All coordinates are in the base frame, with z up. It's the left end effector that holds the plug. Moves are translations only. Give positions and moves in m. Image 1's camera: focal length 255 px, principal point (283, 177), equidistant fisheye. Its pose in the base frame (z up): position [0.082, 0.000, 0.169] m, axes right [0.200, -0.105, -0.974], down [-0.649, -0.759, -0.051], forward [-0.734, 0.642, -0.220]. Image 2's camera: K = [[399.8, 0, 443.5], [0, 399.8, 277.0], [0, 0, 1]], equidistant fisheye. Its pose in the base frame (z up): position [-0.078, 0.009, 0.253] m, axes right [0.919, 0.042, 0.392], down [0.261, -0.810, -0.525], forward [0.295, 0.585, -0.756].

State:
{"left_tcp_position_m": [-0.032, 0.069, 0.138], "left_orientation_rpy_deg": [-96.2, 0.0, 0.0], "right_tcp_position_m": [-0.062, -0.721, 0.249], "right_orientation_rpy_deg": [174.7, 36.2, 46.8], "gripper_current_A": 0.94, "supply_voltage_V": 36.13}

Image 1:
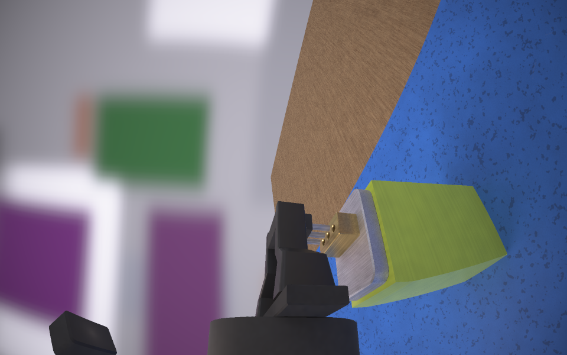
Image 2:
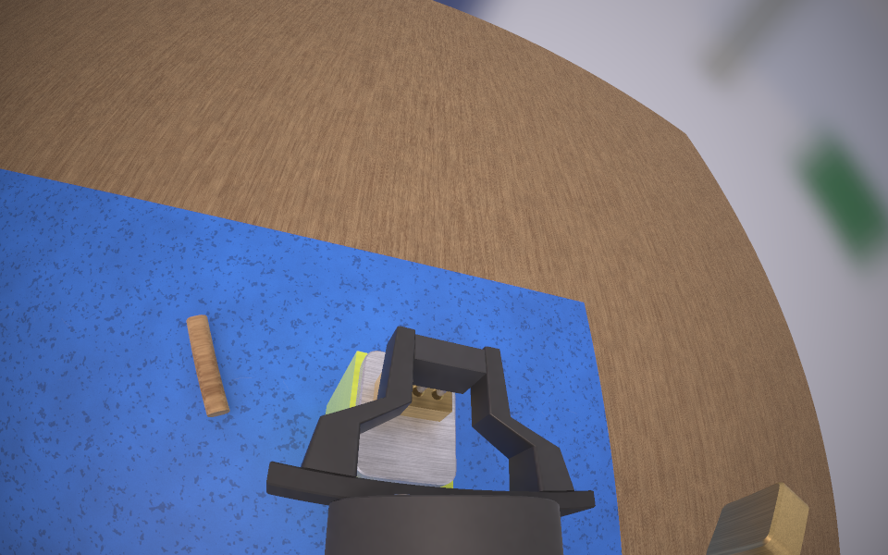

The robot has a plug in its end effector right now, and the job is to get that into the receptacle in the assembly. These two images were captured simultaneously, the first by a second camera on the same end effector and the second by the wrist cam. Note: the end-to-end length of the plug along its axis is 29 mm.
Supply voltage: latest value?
36.13 V

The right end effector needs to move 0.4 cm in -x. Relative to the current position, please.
[-0.004, 0.000, 0.000]
